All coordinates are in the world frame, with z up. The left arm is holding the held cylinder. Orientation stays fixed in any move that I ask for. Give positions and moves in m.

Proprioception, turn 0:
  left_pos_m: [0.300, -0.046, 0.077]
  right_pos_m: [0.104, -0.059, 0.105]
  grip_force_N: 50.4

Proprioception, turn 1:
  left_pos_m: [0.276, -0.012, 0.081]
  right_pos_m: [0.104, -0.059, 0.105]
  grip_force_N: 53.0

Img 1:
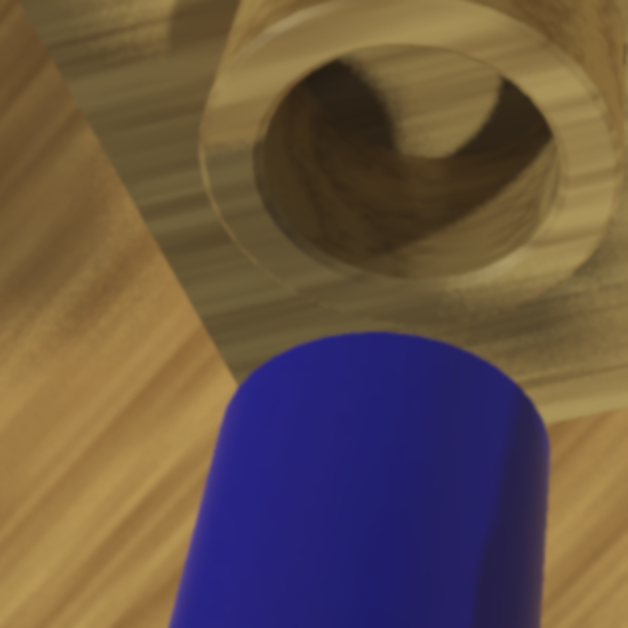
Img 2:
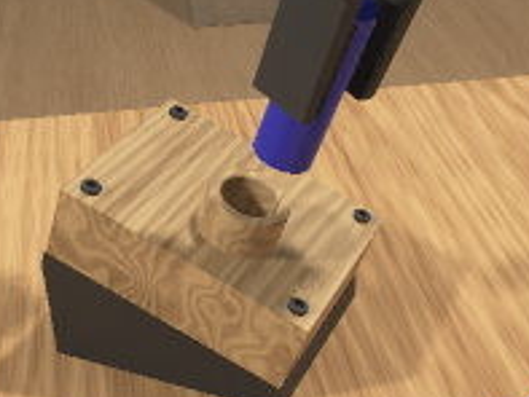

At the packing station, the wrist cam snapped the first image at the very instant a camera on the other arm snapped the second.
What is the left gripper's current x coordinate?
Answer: 0.276
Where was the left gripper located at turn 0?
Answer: [0.300, -0.046, 0.077]
